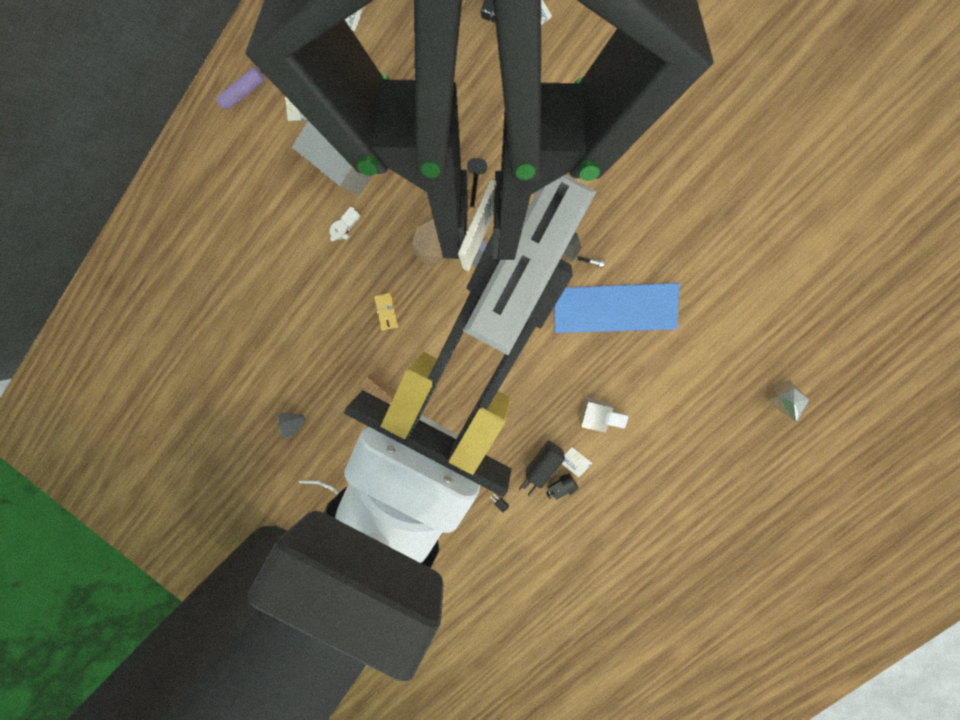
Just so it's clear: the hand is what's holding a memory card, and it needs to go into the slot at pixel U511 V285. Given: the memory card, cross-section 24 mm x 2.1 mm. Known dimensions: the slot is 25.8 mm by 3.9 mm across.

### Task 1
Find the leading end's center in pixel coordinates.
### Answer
(479, 240)
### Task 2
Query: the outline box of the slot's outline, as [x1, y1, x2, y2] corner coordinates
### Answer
[492, 254, 530, 315]
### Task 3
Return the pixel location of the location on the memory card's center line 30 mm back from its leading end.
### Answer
(477, 219)
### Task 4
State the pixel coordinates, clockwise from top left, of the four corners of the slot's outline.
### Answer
(522, 254), (530, 259), (500, 315), (492, 311)
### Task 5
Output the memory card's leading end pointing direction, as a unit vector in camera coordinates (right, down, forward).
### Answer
[0.01, -0.07, 1.00]
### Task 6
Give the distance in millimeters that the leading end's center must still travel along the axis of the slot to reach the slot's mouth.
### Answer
Can't tell exactly when looking along the axis: about 2 to 21 mm. A side view would settle it.
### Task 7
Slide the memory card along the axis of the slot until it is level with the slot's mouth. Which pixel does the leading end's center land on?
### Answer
(479, 247)
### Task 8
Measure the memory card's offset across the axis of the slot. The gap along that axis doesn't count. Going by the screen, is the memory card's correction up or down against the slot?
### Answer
The correction is down on the screen.
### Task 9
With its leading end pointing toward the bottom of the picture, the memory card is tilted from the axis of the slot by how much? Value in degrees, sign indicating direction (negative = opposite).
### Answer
0
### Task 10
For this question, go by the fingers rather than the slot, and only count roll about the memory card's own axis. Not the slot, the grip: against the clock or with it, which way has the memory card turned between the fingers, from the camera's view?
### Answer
with
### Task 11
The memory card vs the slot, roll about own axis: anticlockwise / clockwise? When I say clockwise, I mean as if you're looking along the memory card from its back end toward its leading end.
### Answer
anticlockwise
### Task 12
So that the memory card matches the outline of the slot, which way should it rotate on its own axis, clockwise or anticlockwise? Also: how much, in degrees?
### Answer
clockwise, 4°
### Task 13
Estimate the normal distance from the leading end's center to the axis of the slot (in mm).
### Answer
20.0 mm
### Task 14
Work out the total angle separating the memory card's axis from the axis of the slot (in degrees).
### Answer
0°
